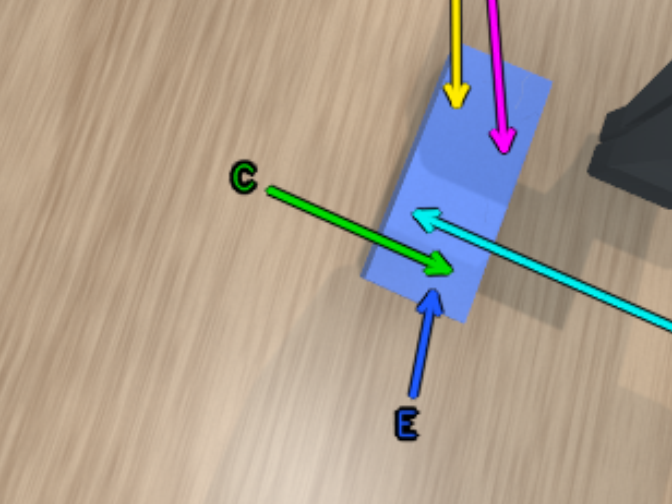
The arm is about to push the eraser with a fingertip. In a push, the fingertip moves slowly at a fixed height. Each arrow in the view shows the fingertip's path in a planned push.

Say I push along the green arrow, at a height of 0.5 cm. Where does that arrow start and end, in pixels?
From (270, 190) to (447, 270)

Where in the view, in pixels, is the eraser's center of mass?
(455, 179)

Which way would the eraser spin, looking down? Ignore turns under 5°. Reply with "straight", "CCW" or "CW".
CCW
